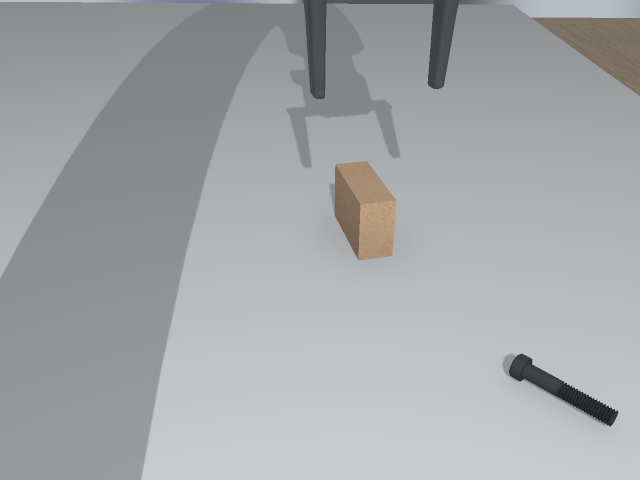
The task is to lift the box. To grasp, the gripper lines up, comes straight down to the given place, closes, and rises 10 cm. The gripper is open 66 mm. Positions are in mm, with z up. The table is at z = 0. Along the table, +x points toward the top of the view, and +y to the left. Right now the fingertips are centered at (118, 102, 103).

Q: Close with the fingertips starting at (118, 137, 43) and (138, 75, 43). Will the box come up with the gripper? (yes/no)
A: no
